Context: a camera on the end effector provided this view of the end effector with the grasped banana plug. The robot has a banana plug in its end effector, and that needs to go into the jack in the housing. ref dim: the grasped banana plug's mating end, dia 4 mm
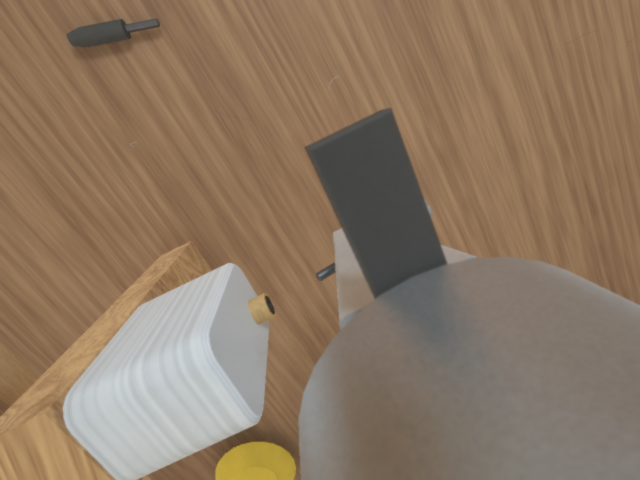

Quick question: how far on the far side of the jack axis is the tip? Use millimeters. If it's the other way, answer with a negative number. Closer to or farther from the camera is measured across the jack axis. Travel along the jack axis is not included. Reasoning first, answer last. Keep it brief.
Tip at x=317, y=277, jack at x=270, y=304
Gap along the axis ≈ 22.0 mm
Pushed straight in, it lands at x=270, y=300
Its miss has a component of 2.5 px away from the camera
Scale that way ≈ 0.61 px/mm
Offset = 2.5 / 0.61 = 4.1 mm
Final answer: 4.1
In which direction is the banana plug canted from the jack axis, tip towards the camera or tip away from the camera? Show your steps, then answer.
If it were straight, the banana plug would be seen about 85° from end-on
It's seen about 97° from end-on
Its rear end leans 97 - 85 = 12° away from the camera, so its tip points towards the camera
Final answer: Towards
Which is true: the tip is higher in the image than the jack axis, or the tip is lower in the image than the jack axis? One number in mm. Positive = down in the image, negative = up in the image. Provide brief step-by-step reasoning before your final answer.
Tip at x=317, y=277, jack at x=270, y=304
Gap along the axis ≈ 22.0 mm
Pushed straight in, it lands at x=270, y=300
Its miss has a component of 4.1 px up in the image
Scale that way ≈ 2.41 px/mm
Offset = 4.1 / 2.41 = 1.7 mm
Final answer: -1.7
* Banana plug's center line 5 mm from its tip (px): x=327, y=271
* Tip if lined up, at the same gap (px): x=318, y=282
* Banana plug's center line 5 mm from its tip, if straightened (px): x=328, y=272
